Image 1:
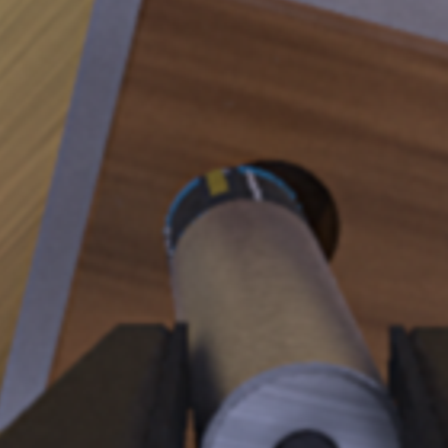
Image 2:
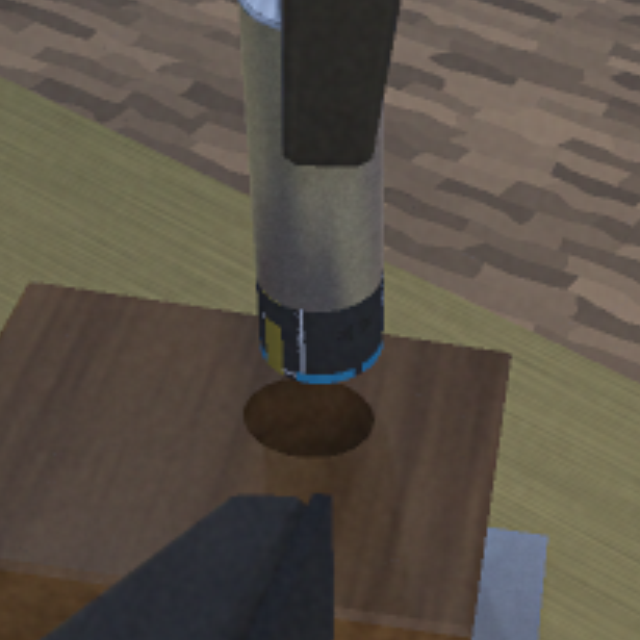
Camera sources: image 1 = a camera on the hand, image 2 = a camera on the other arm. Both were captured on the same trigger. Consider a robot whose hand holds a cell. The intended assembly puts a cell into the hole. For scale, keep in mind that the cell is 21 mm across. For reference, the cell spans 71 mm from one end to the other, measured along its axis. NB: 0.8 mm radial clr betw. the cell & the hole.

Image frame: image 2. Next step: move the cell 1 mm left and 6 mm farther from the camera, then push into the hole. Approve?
Not yet. That move goes the wrong way. Tilt the cell's back end 4.4° right and 7.9° farther from the camera, pivoting on its tip. Move the cell 1 mm left and 6 mm closer to the camera. Then slide it straight in.
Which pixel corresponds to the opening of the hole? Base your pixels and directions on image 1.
(270, 228)
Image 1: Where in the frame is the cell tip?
(234, 233)
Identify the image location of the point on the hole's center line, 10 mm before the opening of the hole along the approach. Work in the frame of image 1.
(270, 243)
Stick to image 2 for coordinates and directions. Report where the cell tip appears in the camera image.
(321, 342)
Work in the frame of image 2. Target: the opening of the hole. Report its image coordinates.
(309, 416)
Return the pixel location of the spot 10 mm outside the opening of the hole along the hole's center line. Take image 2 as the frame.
(312, 370)
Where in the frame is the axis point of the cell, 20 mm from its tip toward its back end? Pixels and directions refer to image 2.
(319, 253)
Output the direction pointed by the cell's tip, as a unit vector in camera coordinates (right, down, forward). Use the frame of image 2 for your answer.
[-0.06, 0.72, 0.69]
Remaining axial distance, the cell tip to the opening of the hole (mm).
12 mm
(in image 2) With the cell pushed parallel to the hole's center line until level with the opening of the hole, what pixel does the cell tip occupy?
(317, 397)
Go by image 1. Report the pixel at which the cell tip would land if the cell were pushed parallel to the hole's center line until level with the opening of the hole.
(236, 215)
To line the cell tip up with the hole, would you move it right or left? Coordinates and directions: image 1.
Right
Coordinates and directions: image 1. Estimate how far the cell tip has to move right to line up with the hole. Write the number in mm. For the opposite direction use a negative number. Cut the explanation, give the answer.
+5
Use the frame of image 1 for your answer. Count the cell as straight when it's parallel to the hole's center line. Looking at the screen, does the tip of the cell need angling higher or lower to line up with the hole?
Lower
